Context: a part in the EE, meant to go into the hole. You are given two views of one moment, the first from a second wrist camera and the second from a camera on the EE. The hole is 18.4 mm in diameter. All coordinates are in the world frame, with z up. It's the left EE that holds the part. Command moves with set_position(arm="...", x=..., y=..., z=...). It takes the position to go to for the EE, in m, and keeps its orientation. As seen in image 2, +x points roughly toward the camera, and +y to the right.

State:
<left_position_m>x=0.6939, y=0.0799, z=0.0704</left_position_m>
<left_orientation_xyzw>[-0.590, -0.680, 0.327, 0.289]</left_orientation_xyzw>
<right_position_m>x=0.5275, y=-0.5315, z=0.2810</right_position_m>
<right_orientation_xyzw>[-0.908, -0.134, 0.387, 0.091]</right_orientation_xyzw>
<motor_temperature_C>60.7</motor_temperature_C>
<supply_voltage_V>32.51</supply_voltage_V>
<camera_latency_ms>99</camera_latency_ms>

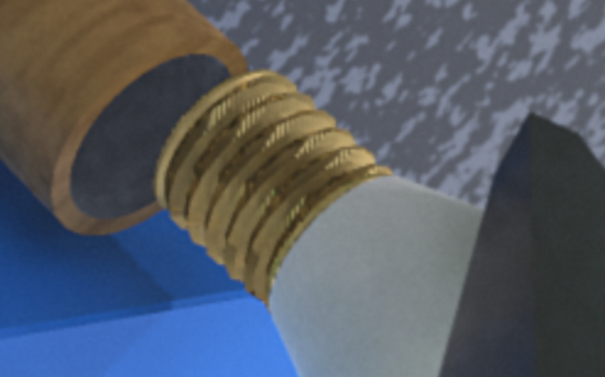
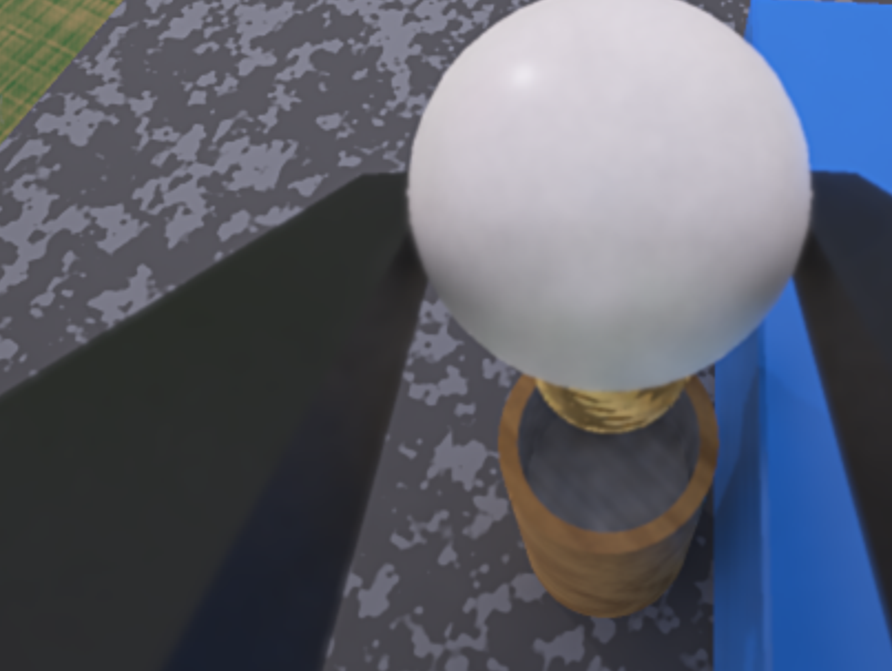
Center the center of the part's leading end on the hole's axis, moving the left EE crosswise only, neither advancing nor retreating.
set_position(arm="left", x=0.7019, y=0.0808, z=0.0704)
